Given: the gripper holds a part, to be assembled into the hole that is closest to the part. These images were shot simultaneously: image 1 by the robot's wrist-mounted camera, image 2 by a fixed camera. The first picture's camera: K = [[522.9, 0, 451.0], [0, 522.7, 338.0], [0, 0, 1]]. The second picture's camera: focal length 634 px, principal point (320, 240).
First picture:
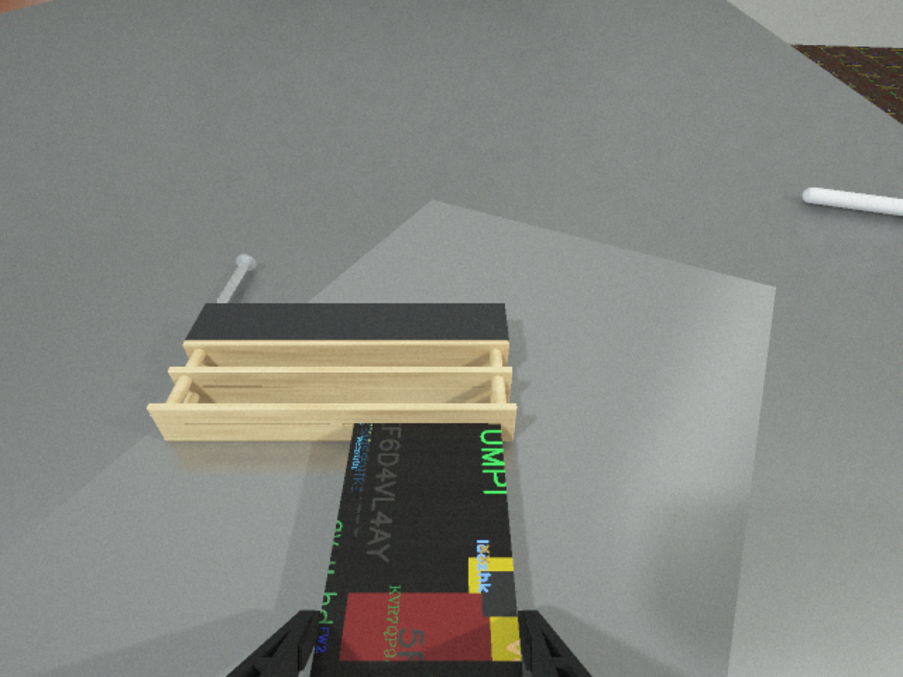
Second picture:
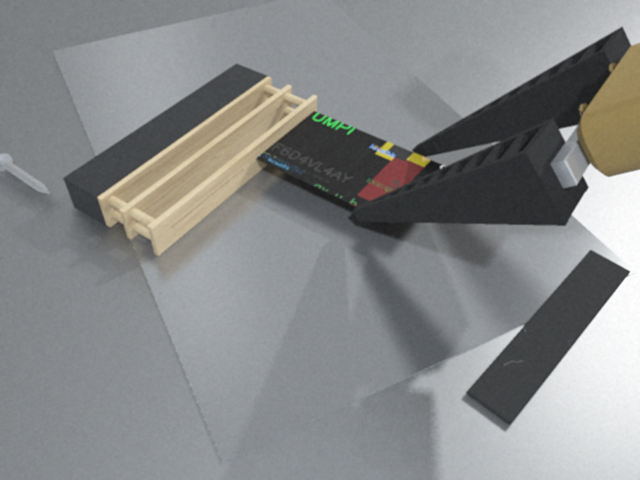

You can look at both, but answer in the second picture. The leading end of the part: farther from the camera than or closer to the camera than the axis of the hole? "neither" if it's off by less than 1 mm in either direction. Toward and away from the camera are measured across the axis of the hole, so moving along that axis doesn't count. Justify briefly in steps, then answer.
The second picture: tip at (286, 133), hole at (279, 139)
The first picture: tip at (427, 424), hole at (415, 424)
Let g be the gap along the axis, d the offset away from the second picture's camera, and s the offset downward in the second picture
s ≈ -4.6 mm
In the second picture it looks 2.3 mm out along the axis: 0.86 g + 0.51 d = 2.3
In the first picture it looks 4.5 mm across the axis (right is positive): 0.78 d - 0.63 s = 4.5
Solving: g = 1.5 mm, d = 2.1 mm
Answer: farther
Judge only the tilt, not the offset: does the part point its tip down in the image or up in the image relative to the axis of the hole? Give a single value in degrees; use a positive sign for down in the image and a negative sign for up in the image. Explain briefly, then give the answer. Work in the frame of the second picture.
Tip at (286, 133)
50 mm back along its center line: (361, 167)
If it were straight, that would be at (361, 166)
The difference has a component of 0.5 px down in the image
At about 1.89 px/mm, that's 0.5 / 1.89 = 0.3 mm
Its rear end leans asin(0.3 / 50) = 0° that way
Answer: 0
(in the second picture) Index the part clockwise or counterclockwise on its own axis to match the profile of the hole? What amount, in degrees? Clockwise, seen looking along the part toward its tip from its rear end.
0°
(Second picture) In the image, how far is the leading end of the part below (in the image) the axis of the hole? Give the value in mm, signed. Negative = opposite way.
-4.6
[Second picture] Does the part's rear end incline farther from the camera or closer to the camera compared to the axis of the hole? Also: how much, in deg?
0°
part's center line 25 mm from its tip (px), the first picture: (424, 483)
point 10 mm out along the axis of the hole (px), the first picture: (413, 446)
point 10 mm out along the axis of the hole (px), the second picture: (293, 146)
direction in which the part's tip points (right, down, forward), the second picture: [-0.82, -0.42, 0.39]
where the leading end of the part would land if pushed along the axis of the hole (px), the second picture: (284, 133)
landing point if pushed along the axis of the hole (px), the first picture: (427, 421)
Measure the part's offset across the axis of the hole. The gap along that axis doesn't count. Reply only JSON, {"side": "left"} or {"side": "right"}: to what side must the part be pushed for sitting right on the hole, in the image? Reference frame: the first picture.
{"side": "left"}
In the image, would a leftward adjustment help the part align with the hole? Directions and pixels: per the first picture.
Yes
